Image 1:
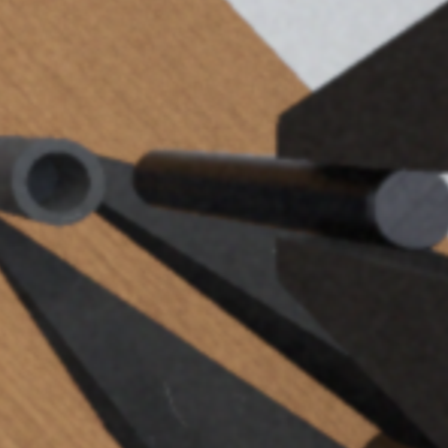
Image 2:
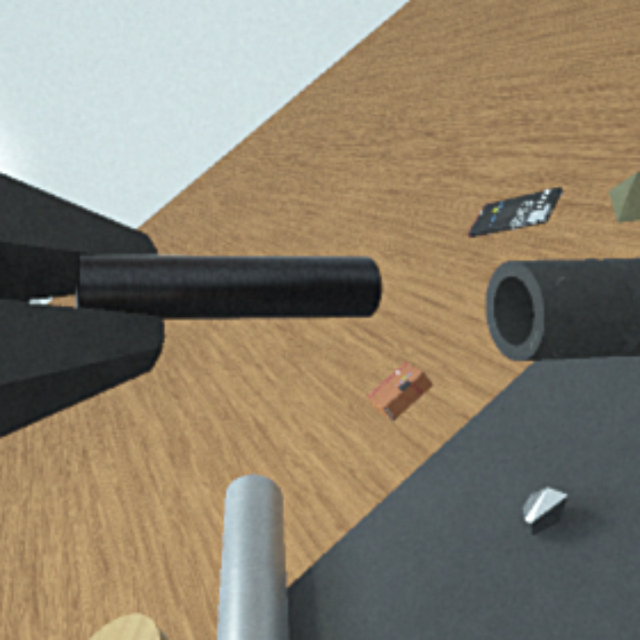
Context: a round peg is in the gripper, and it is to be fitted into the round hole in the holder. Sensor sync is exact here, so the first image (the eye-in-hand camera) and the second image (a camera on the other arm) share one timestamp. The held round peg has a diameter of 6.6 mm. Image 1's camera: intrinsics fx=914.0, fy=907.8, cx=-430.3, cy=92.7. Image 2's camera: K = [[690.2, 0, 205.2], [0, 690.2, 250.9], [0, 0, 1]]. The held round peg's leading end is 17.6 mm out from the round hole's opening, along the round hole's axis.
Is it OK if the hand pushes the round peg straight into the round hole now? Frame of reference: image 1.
No. Tilt the round peg's rear end 3° towards the camera, pivoting on its tip. Move the round peg 2 mm down in the image and 3 mm towards the camera. Then guide it straight in.
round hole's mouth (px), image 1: (58, 182)
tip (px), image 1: (160, 178)
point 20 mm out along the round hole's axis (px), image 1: (141, 195)
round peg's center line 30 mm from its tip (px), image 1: (401, 206)
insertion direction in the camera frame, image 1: [0.08, 0.03, 1.00]
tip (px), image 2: (370, 287)
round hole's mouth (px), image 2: (512, 310)
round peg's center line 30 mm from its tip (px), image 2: (88, 288)
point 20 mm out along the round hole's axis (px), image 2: (344, 316)
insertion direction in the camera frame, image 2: [0.99, -0.02, 0.15]
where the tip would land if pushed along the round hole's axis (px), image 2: (520, 282)
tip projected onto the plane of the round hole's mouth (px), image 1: (83, 169)
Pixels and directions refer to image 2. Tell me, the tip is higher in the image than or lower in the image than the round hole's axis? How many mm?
higher, 3 mm
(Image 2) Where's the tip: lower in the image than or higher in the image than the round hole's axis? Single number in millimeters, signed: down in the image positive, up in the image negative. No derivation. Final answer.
-3
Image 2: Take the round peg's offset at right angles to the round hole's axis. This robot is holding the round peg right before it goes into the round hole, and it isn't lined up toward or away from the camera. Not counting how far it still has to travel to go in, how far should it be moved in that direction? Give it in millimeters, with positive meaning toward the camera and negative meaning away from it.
-2 mm
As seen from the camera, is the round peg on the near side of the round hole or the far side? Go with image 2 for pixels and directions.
near
